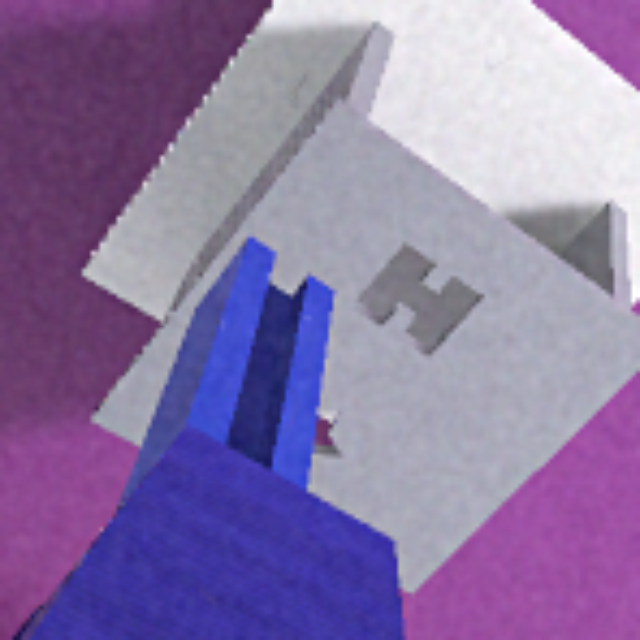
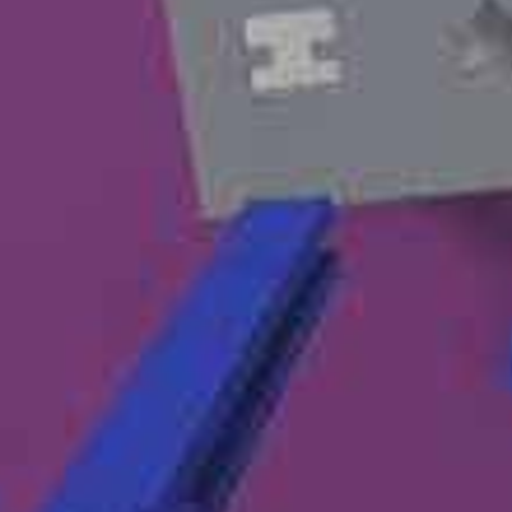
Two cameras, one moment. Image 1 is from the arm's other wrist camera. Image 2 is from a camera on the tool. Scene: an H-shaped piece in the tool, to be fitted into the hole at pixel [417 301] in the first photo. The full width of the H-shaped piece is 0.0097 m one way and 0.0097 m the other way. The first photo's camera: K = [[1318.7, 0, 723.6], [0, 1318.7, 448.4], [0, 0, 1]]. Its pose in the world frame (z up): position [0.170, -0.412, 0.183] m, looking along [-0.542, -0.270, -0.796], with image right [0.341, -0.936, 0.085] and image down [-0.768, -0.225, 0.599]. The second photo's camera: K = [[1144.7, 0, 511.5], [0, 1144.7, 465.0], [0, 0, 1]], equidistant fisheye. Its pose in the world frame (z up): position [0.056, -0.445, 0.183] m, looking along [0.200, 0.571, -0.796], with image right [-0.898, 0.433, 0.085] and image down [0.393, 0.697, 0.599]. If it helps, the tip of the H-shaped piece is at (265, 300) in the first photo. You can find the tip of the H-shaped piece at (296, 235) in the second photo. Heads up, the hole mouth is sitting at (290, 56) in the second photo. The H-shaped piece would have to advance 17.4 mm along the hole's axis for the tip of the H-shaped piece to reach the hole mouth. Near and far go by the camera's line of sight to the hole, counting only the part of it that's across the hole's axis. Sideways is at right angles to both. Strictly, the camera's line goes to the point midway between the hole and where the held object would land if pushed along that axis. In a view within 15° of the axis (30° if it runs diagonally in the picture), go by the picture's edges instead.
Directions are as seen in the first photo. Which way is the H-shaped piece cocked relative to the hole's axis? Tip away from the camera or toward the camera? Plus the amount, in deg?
away, 11.6°

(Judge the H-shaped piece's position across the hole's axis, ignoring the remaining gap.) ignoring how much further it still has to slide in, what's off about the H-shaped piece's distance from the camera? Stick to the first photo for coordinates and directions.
it's too close

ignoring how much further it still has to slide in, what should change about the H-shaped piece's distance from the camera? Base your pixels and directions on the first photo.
make it farther
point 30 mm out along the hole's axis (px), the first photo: (386, 456)
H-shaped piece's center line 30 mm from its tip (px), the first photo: (231, 429)
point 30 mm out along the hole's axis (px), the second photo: (263, 142)
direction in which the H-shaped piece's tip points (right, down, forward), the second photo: [0.12, -0.62, 0.77]
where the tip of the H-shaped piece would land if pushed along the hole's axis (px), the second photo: (307, 177)
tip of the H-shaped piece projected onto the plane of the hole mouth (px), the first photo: (295, 220)

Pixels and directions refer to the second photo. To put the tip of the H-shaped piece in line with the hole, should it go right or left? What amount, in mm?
left, 5.6 mm

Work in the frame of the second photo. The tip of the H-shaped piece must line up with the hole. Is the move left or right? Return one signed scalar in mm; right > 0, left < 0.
-5.6

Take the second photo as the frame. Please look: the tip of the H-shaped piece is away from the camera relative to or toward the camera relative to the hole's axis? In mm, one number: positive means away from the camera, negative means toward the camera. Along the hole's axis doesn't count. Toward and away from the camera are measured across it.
15.3

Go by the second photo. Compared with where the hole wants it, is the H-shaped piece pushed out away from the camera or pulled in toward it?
Pushed out
